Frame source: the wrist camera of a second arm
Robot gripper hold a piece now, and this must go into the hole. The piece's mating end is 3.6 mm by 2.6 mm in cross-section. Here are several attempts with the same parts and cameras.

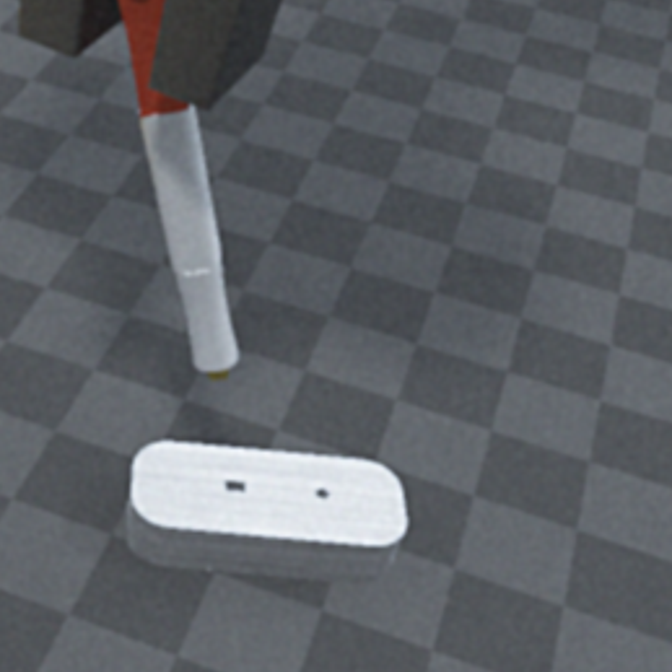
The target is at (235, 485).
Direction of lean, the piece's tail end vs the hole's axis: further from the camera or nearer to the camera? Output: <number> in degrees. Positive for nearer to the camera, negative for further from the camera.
5
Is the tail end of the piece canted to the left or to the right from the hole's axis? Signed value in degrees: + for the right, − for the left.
-16

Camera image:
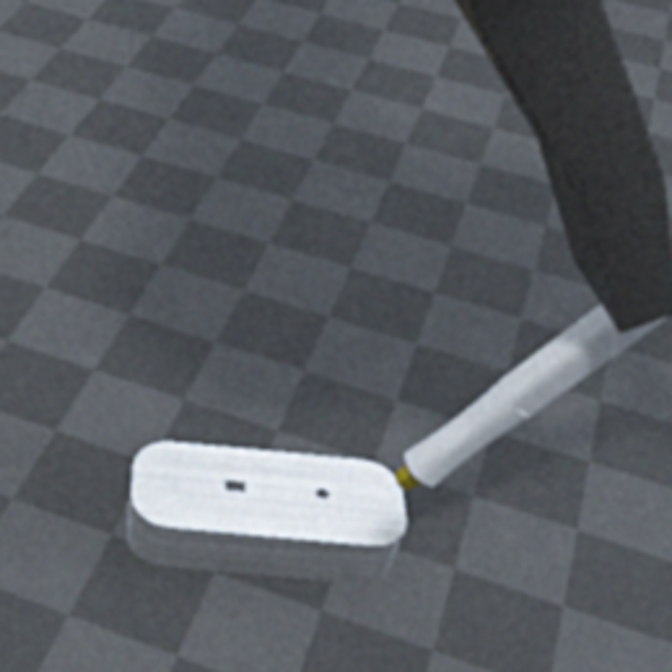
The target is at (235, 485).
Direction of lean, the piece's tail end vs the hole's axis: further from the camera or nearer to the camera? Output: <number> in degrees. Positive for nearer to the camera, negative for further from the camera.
-13
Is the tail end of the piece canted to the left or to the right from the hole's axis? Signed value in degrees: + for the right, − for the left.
31

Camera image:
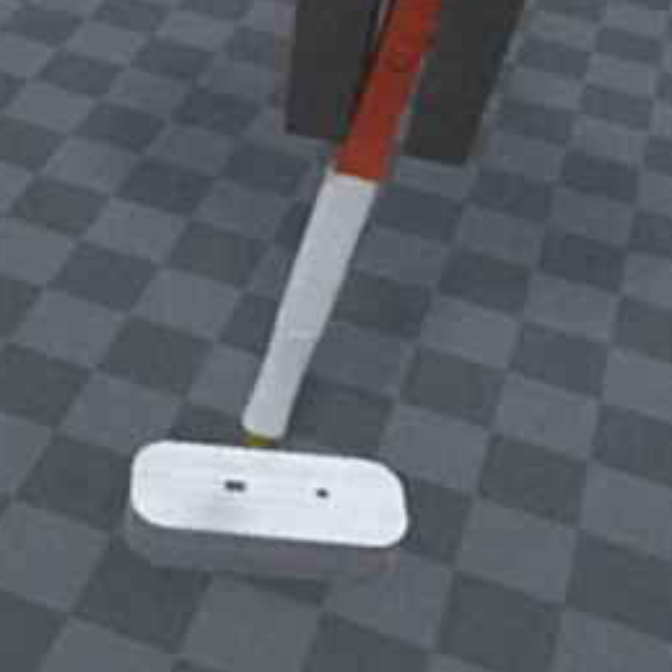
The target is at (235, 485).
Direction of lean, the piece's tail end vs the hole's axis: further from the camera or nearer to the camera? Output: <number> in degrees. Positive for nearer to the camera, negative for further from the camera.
-9
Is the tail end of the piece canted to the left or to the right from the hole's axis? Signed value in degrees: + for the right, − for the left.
5

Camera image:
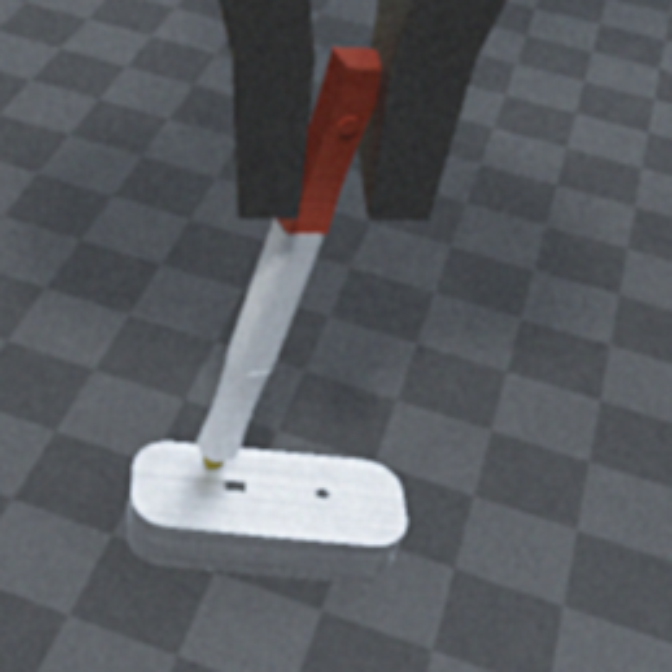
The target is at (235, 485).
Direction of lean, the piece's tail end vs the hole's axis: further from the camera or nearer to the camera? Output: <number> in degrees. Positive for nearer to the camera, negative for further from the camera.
-3
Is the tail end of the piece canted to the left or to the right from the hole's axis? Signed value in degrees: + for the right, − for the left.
6

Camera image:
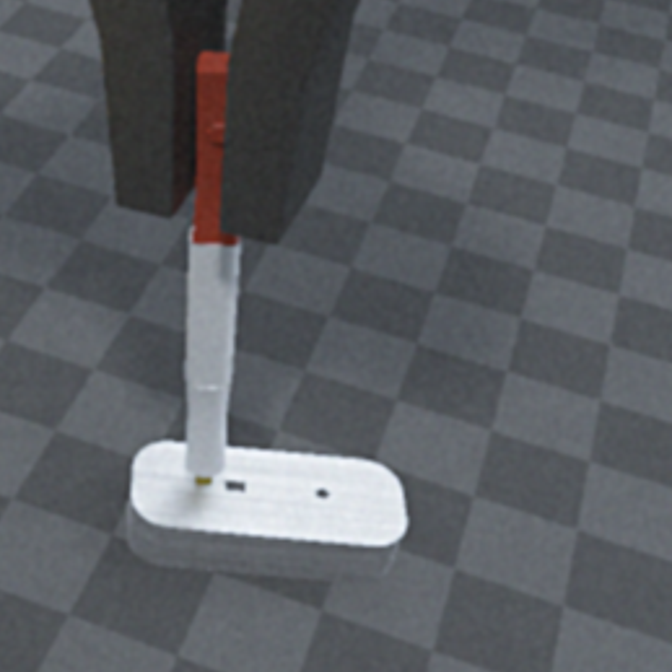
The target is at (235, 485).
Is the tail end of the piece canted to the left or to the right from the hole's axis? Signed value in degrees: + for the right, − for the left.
-6

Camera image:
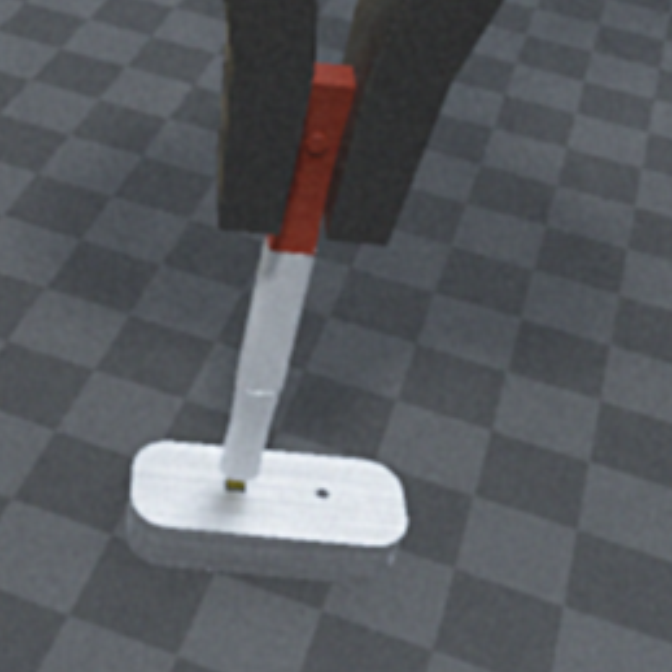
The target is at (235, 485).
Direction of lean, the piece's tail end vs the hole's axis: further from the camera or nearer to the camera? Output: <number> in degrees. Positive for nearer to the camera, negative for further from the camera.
0
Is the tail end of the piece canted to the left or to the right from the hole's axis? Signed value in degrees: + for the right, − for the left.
0

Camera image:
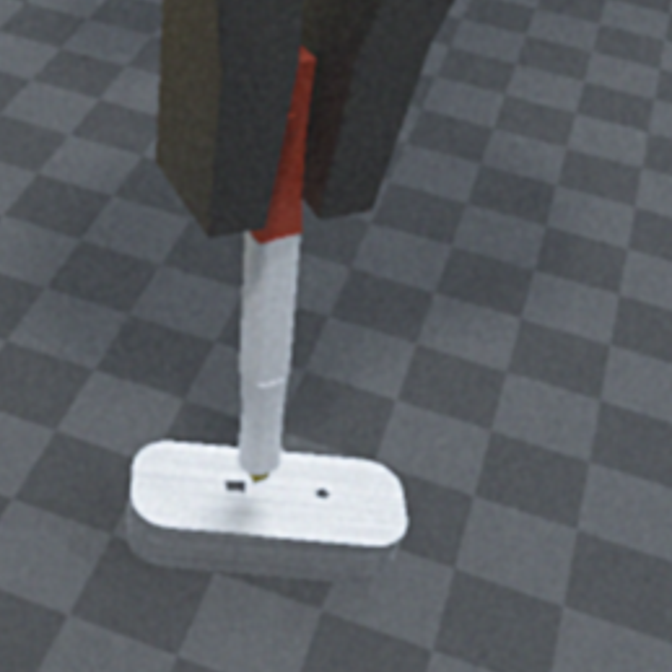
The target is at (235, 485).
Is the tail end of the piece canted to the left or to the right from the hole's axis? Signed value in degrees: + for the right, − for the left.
-7

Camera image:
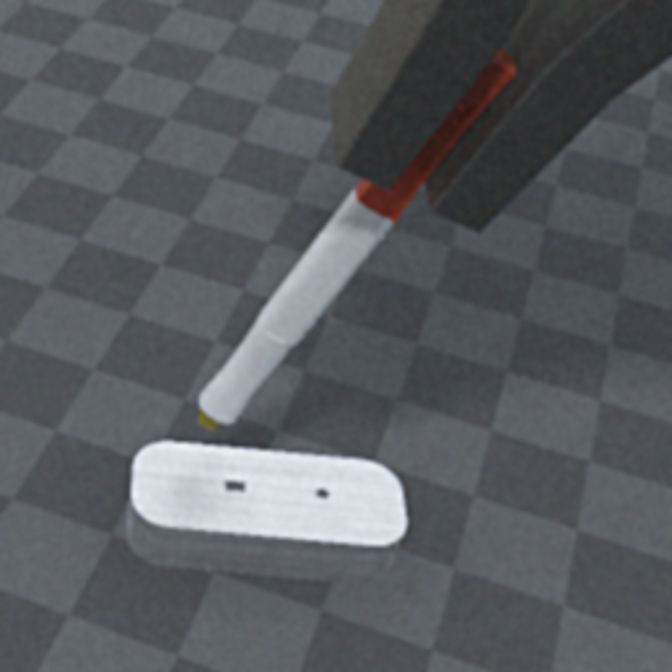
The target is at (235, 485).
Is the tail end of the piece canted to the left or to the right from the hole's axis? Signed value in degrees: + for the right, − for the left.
21
